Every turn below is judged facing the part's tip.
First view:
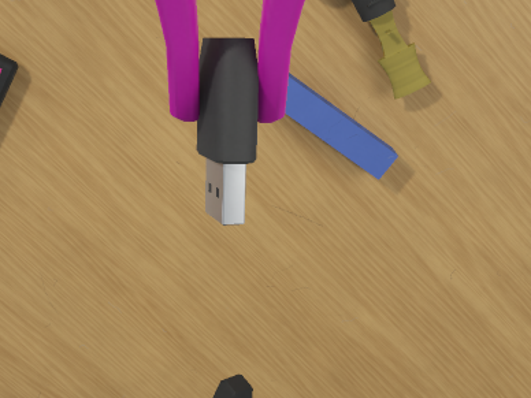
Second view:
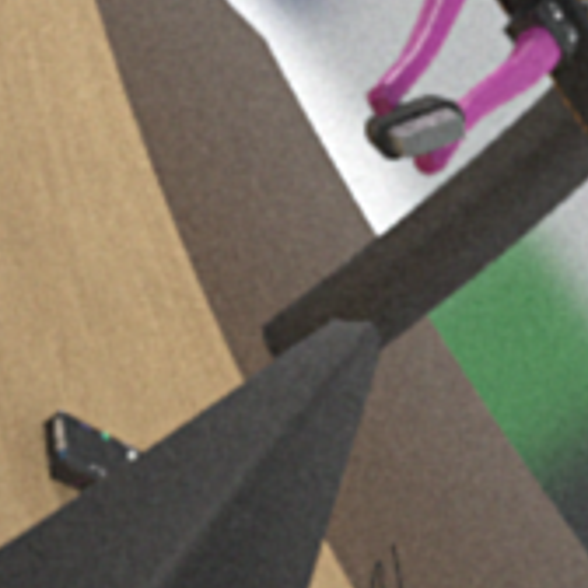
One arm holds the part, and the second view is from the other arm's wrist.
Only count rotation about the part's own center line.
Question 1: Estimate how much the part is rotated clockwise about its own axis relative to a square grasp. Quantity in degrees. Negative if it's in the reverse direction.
17.7
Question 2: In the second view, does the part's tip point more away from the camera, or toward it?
Toward
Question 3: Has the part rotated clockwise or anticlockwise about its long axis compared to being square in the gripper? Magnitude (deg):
17.7° clockwise
